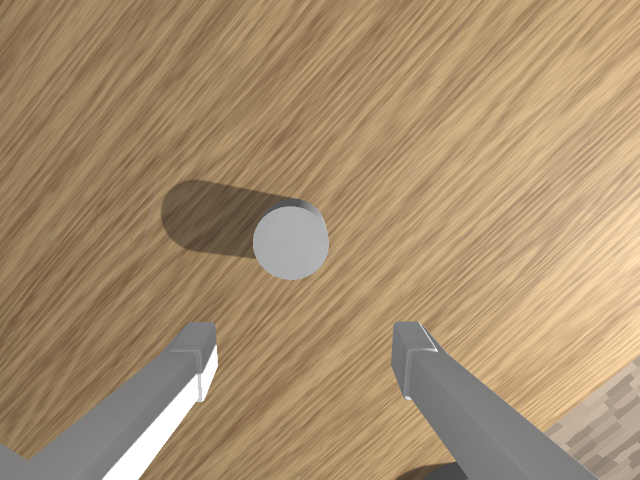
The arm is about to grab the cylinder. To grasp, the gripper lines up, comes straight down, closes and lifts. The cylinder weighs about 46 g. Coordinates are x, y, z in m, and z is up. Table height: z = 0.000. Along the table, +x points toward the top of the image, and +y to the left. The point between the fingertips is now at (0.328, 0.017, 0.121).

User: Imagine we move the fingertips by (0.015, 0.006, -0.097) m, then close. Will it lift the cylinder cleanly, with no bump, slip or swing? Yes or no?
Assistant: Yes
